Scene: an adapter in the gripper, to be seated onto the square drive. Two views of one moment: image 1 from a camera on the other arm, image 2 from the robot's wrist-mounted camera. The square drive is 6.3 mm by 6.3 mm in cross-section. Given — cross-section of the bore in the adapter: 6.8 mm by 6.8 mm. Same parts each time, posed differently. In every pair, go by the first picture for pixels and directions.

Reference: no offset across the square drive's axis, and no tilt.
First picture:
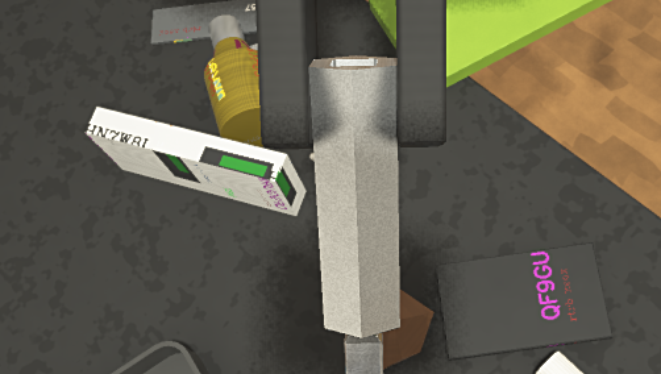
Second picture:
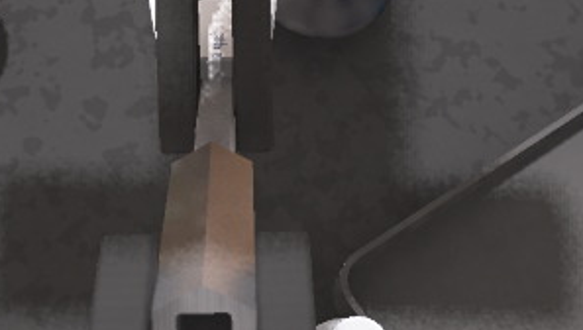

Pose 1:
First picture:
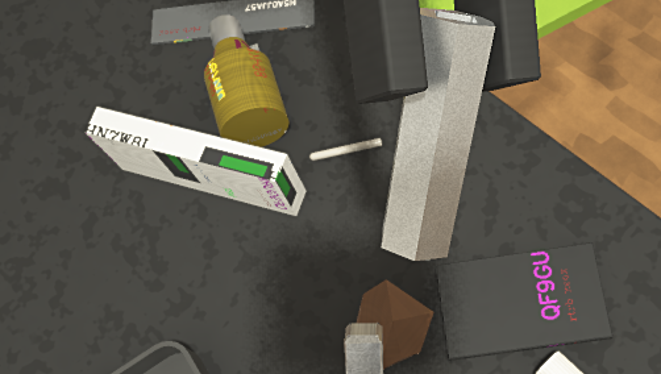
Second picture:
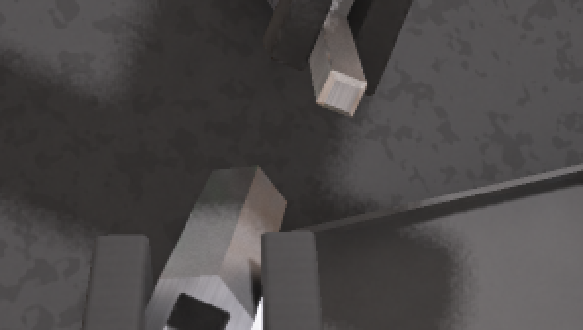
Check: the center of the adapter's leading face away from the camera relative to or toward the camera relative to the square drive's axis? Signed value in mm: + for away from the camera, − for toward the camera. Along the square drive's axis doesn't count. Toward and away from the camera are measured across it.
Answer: 20.3
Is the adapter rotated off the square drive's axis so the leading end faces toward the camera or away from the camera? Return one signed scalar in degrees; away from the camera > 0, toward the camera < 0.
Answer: 4
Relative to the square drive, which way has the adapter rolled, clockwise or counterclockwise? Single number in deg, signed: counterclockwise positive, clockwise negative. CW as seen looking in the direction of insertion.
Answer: 0
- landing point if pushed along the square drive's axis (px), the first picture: (413, 279)
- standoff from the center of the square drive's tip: 7.1 mm

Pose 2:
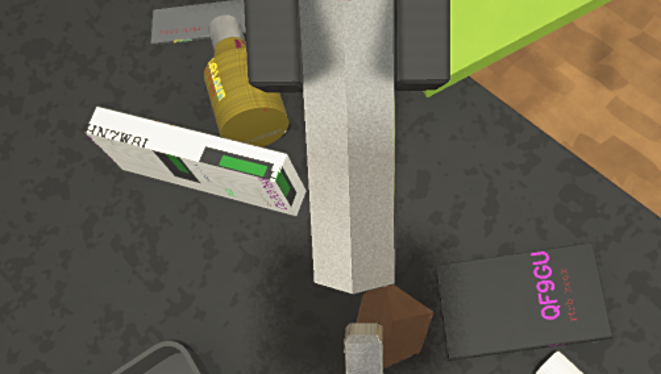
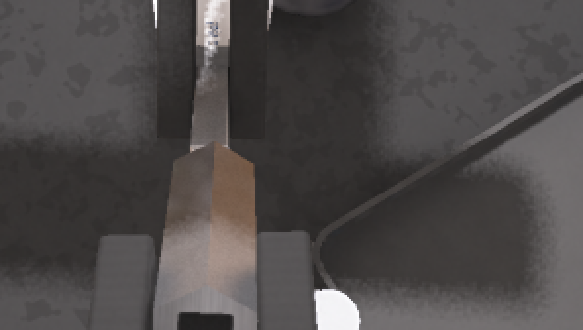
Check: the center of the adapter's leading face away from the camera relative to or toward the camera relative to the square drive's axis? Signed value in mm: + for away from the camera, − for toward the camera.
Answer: -2.8
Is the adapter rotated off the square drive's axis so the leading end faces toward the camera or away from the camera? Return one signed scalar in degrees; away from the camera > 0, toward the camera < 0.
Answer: 2
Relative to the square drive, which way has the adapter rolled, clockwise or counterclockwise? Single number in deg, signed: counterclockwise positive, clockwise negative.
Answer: -2
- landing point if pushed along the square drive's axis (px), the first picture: (358, 337)
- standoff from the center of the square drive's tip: 11.4 mm

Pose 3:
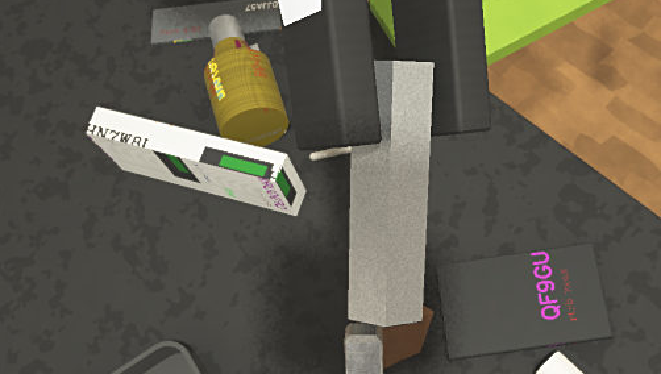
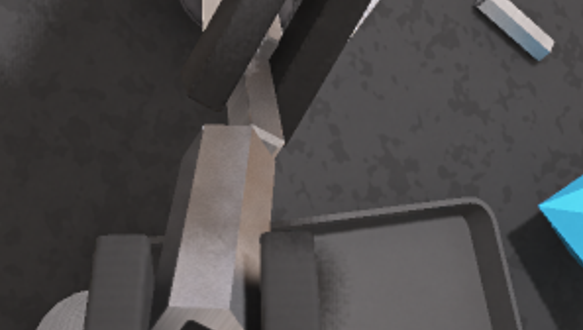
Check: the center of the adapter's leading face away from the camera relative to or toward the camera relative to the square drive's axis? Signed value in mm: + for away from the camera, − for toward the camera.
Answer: 2.7
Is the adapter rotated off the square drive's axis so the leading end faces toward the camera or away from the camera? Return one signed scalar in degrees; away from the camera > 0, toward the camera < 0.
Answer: -9
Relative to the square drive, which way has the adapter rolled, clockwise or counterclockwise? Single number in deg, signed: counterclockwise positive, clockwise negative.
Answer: 1
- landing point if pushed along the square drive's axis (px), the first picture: (385, 321)
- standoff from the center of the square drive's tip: 1.2 mm

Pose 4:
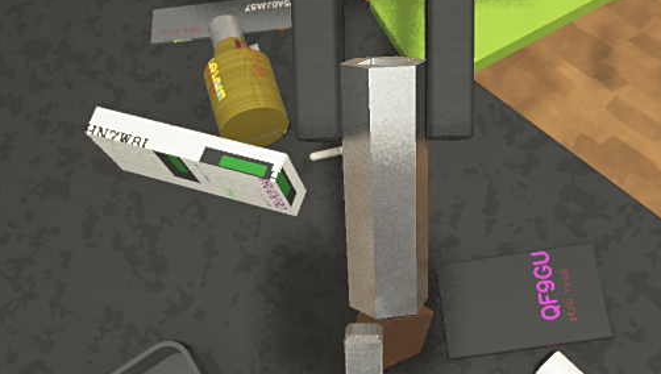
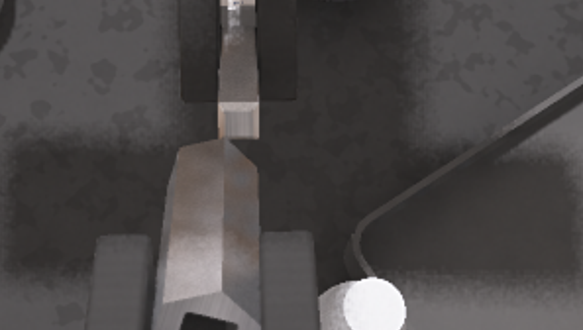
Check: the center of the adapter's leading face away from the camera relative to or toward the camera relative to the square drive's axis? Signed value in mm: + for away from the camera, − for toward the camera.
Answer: 8.5
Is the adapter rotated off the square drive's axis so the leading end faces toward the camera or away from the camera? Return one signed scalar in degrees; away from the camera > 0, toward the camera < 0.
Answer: -1
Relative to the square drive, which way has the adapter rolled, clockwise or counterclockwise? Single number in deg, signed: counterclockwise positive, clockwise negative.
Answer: -18
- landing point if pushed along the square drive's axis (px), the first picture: (389, 306)
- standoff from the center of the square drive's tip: 0.6 mm
